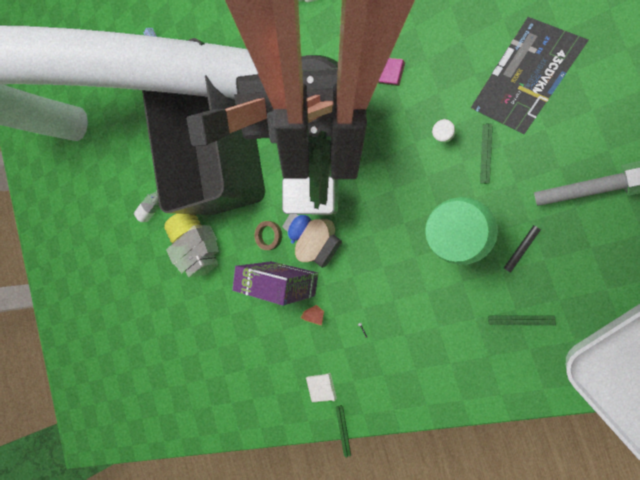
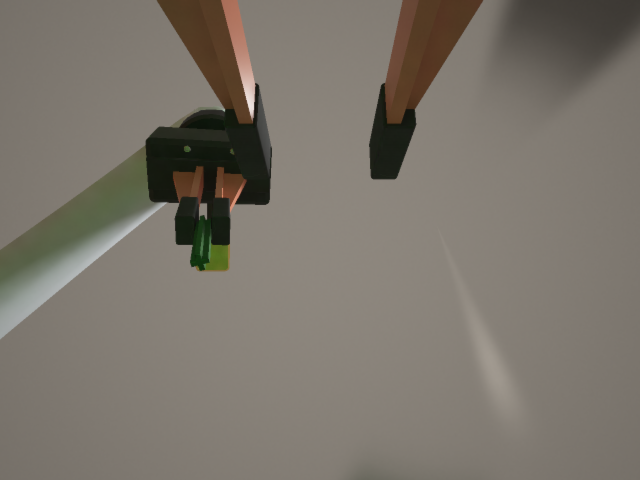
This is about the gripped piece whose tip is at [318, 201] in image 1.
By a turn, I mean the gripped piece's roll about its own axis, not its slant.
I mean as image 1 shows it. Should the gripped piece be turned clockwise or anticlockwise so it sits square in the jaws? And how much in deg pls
16° anticlockwise
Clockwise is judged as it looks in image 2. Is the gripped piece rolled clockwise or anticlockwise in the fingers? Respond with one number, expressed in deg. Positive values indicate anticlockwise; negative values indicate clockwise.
+16
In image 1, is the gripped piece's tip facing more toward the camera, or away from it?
away
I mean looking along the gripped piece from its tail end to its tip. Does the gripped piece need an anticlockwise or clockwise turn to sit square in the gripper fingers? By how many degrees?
16° anticlockwise
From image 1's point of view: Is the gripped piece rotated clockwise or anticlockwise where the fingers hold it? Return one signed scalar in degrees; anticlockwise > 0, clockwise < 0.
-16
